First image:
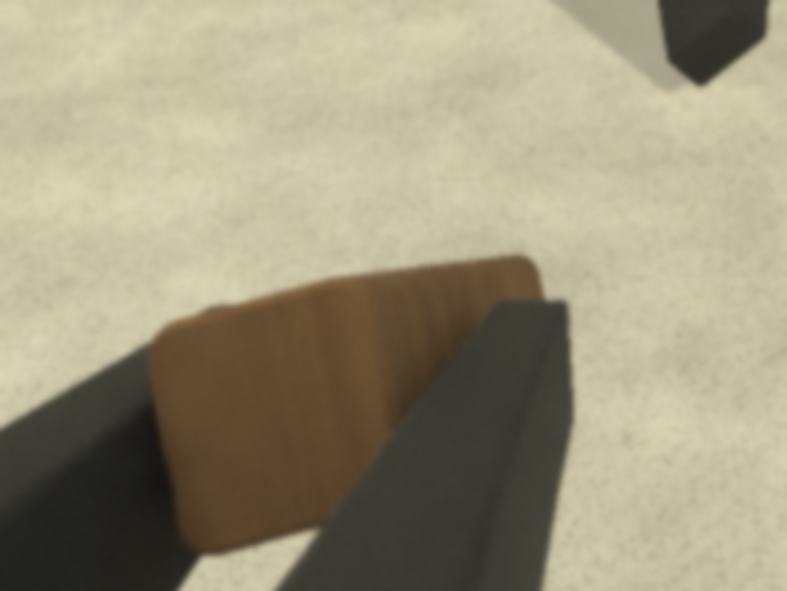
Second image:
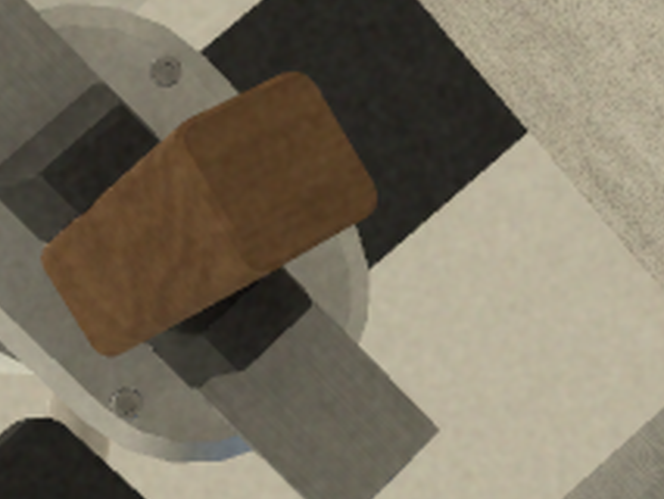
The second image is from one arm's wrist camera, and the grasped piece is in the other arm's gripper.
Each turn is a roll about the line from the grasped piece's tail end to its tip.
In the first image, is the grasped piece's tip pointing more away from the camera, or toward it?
Away
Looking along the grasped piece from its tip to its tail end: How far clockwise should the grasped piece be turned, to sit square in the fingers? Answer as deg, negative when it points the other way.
-14.3
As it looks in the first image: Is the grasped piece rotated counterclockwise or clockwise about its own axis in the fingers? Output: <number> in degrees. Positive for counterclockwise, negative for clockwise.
14.3
